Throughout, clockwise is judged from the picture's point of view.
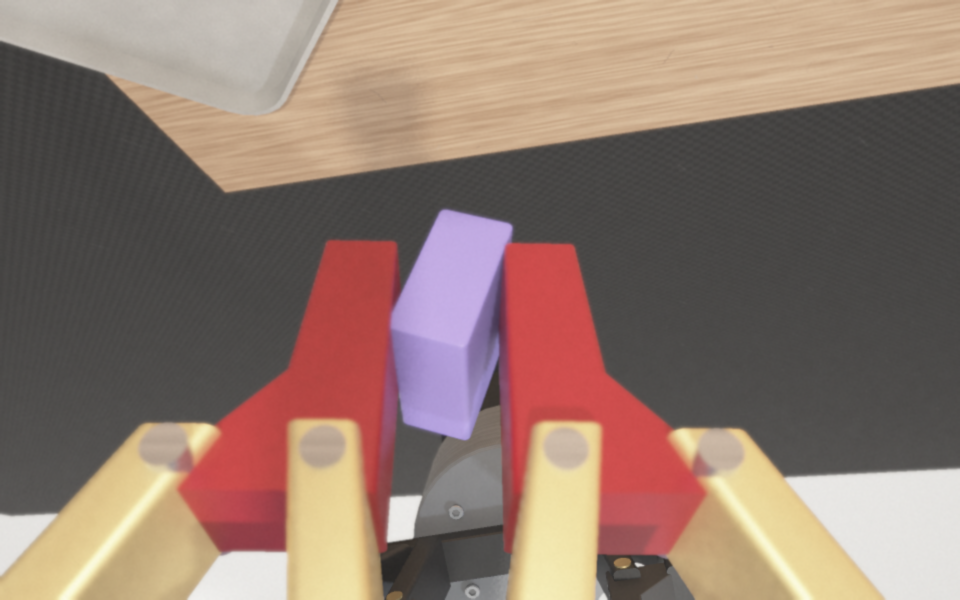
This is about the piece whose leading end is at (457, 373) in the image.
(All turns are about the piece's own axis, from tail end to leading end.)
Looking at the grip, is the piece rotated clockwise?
yes
